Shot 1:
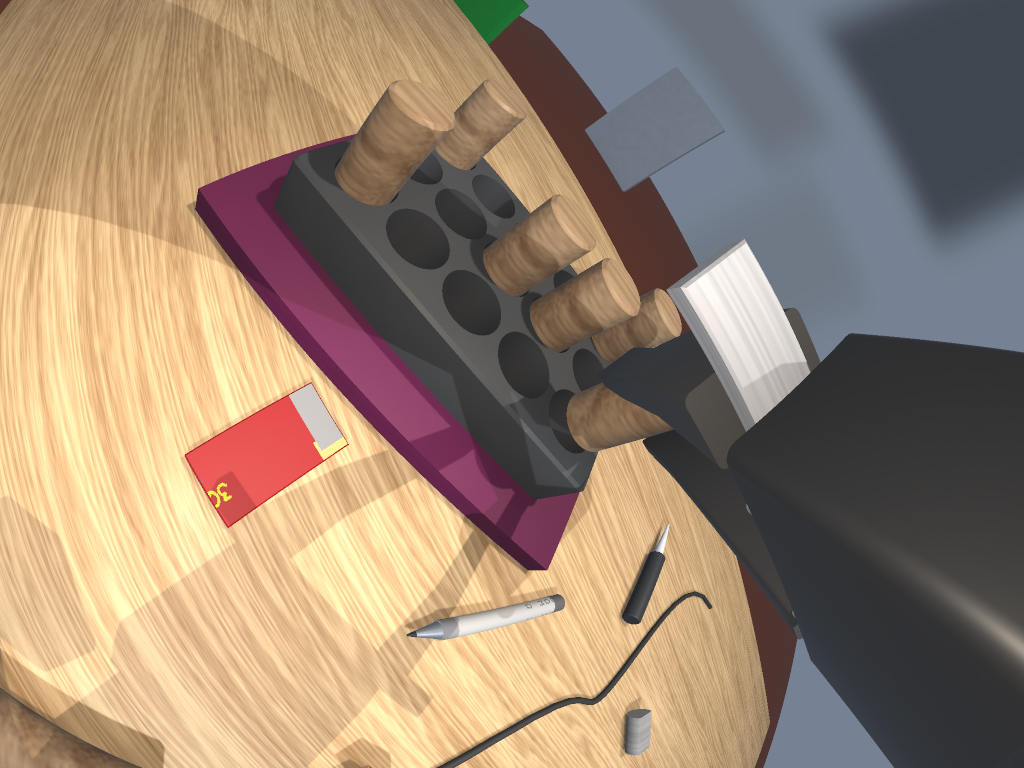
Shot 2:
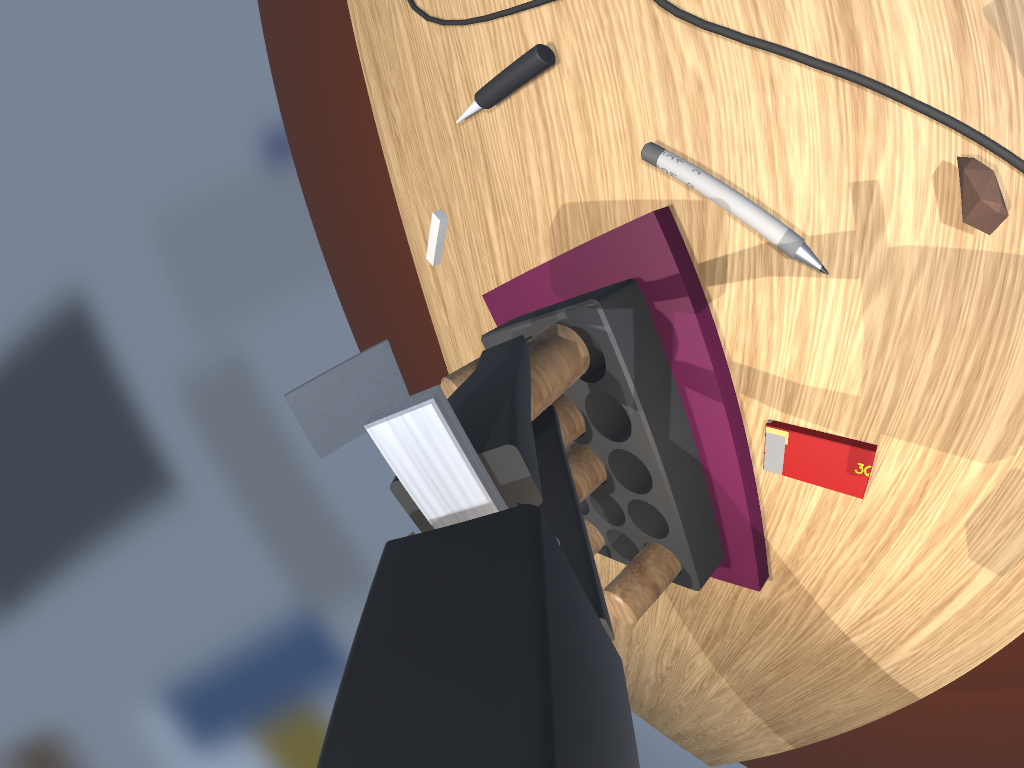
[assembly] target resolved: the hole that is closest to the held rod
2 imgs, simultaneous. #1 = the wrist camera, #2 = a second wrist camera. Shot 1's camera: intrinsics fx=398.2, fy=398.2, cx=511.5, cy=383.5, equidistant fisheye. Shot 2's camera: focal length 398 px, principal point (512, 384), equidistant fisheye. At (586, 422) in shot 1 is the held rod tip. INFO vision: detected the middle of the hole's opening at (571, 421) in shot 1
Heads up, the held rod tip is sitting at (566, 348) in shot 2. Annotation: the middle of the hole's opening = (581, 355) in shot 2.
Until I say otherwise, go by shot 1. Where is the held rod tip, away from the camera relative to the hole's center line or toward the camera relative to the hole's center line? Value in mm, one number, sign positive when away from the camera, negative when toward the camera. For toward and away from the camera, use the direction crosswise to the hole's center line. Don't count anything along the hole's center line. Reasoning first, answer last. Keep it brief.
Shot 1: leading end at (586, 422), hole at (571, 421)
Shot 2: leading end at (566, 348), hole at (581, 355)
Let g be the gap along the axis, d the offset away from shot 1's camera, and s the offset downward in shot 1
s ≈ 3.1 mm
In shot 1 it looks 7.0 mm out along the axis: 0.81 g + 0.59 d - 0.01 s = 7.0
In shot 2 it looks -6.7 mm across the axis (down is positive): -0.75 d - 0.66 s = -6.7
Solving: g = 4.2 mm, d = 6.2 mm
Final answer: 6.2
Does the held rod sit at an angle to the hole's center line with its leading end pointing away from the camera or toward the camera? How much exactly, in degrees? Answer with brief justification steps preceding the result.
If it were straight, the held rod would be seen about 56° from end-on
It's seen about 49° from end-on
Its rear end leans 56 - 49 = 7° toward the camera, so its leading end points away from the camera
Final answer: Away, 7 degrees
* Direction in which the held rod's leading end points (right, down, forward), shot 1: [-0.58, 0.31, 0.75]
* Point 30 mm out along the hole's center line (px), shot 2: (539, 382)
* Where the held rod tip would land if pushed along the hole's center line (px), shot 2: (572, 345)
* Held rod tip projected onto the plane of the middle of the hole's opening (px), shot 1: (580, 424)
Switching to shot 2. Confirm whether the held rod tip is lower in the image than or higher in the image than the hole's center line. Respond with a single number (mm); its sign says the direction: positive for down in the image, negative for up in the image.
-6.7
